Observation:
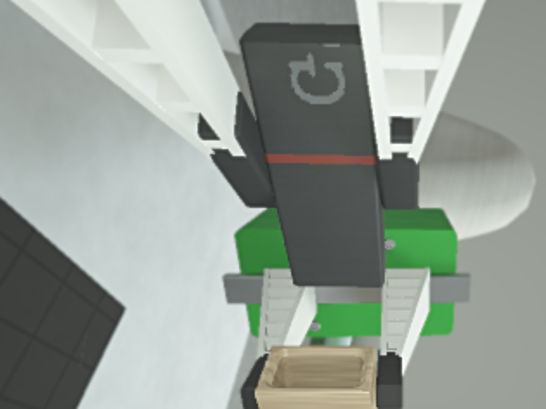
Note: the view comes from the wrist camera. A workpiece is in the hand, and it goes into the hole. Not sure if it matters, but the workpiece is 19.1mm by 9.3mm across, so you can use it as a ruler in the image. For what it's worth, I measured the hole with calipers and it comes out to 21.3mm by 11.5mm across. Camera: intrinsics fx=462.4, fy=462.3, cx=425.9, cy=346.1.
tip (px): (341, 276)
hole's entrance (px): (318, 367)
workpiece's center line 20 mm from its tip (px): (329, 189)
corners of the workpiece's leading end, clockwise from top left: (304, 265), (382, 266), (380, 287), (298, 286)
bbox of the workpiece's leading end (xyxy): [298, 265, 382, 287]
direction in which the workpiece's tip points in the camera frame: [-0.02, 0.71, 0.71]
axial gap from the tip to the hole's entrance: 25 mm
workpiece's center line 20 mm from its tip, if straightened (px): (331, 185)
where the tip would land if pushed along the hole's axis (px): (350, 360)
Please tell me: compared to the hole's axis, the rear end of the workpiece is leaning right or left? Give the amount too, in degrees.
1° left
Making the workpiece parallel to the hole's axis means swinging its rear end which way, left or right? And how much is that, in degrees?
1° right
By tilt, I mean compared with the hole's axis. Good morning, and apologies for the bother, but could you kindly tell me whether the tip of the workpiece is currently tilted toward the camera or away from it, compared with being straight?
Away
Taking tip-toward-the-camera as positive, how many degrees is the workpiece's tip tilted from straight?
-4 degrees
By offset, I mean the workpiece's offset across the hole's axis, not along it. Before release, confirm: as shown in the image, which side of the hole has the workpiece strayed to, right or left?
Right
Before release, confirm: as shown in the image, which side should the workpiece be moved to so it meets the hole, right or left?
Left
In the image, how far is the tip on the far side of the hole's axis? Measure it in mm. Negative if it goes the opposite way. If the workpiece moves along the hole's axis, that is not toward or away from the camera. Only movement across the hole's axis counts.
1
